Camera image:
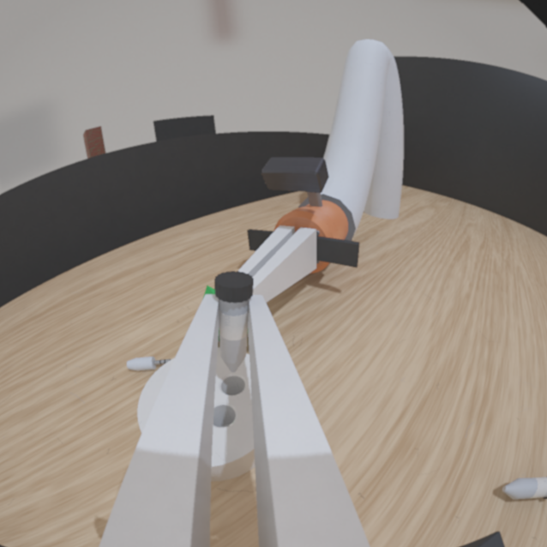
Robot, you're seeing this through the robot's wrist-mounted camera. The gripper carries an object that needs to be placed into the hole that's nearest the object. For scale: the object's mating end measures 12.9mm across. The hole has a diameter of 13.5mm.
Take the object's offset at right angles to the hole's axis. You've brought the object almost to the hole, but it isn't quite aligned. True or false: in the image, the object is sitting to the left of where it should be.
False
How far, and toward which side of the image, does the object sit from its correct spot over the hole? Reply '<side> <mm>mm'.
right 1.8mm
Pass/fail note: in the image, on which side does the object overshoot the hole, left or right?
Right
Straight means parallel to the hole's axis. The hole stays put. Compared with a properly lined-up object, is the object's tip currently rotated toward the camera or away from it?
The tip is rotated 2° toward the camera.
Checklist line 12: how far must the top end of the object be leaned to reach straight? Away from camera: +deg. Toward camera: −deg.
-2°
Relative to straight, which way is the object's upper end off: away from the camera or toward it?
Its upper end is off away from the camera.
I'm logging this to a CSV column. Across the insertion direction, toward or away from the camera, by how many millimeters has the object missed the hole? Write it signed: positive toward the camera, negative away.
-2.3
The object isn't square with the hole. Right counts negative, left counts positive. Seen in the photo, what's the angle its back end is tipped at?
-8°
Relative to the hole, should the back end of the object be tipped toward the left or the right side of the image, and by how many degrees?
Toward the left side, 8 degrees
